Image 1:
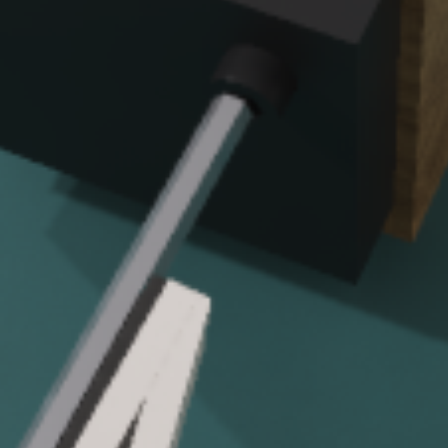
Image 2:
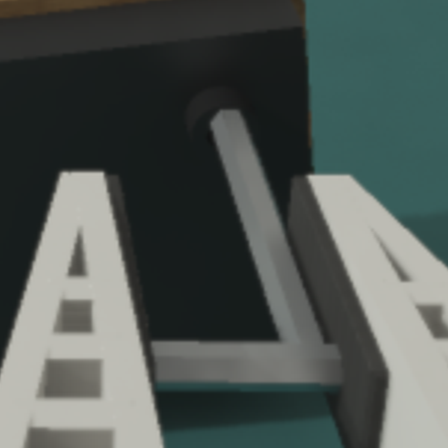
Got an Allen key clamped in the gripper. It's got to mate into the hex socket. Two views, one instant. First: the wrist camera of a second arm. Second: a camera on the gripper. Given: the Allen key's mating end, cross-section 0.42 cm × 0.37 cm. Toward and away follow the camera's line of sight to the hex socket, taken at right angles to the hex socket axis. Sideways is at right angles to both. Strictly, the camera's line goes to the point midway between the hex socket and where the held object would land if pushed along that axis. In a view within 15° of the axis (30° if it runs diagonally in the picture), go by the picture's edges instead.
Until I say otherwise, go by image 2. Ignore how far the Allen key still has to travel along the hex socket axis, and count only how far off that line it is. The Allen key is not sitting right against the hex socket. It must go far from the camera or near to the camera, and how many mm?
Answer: Far from the camera, by 3 mm.

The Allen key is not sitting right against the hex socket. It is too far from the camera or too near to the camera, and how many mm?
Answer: Too near to the camera, by 3 mm.

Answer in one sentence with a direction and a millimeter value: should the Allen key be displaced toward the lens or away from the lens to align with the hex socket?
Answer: It should be displaced 3 mm away from the lens.
